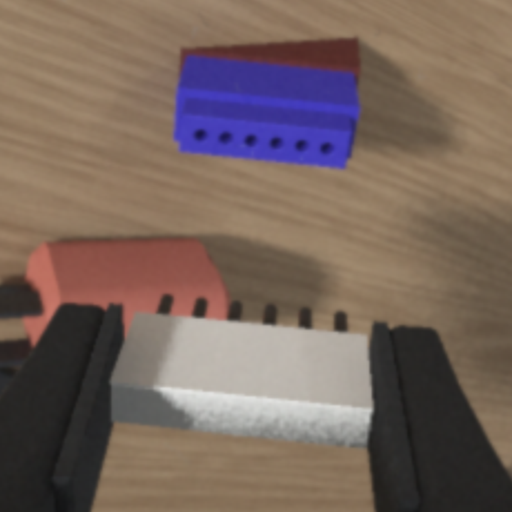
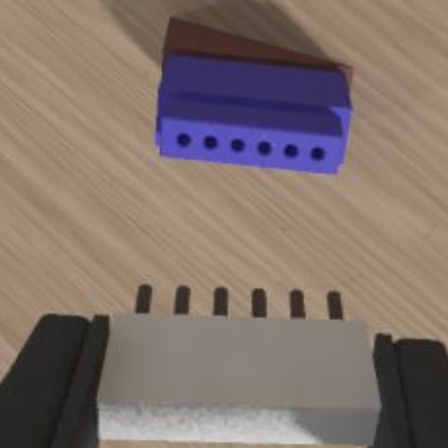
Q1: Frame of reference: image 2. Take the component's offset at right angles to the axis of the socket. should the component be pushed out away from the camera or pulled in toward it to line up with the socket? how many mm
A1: pushed out away from the camera, 2 mm
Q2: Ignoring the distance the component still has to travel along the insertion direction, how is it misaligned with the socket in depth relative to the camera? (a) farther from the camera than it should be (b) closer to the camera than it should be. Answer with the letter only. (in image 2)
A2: b
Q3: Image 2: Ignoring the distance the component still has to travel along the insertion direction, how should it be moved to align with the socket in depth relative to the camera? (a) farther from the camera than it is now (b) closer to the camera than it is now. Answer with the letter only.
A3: a
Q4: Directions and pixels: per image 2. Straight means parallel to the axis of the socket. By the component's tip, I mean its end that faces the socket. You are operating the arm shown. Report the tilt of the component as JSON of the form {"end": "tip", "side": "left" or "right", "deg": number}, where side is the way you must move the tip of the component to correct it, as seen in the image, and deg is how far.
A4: {"end": "tip", "side": "right", "deg": 3}
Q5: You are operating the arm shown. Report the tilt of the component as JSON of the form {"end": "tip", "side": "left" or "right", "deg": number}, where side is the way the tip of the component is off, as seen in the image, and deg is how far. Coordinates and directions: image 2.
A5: {"end": "tip", "side": "left", "deg": 3}
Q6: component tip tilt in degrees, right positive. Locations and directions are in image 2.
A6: -3
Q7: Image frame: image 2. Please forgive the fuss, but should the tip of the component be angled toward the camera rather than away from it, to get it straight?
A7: No
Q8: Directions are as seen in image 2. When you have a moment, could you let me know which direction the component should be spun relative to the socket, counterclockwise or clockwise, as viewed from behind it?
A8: Clockwise
